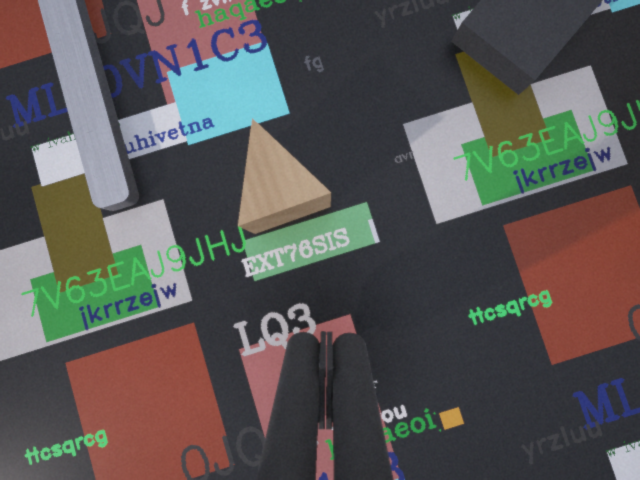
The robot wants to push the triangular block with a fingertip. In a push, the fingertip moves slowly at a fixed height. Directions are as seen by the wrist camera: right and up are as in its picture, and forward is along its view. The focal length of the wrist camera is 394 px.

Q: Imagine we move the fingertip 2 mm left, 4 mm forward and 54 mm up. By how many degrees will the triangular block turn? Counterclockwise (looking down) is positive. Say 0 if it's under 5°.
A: 31

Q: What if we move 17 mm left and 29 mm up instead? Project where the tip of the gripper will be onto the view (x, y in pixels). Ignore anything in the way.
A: (273, 269)

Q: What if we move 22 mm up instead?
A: (326, 291)

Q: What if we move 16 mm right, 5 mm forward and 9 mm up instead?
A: (372, 326)
